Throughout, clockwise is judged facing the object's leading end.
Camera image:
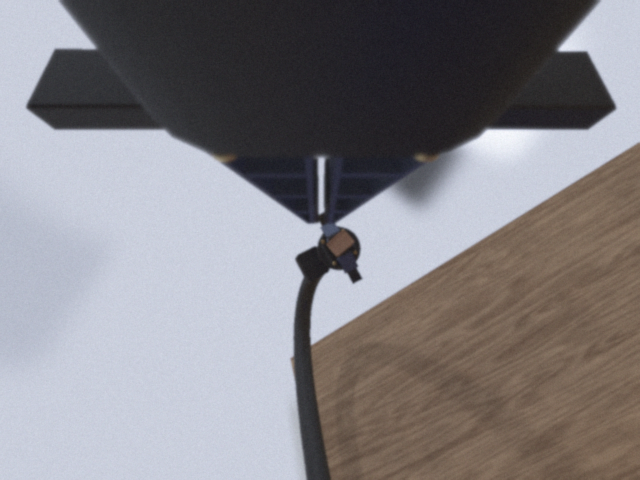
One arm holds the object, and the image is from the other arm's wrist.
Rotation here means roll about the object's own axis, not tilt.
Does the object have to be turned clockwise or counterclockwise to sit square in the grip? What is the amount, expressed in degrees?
Clockwise, 13°
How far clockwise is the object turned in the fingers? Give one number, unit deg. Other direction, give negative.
-13
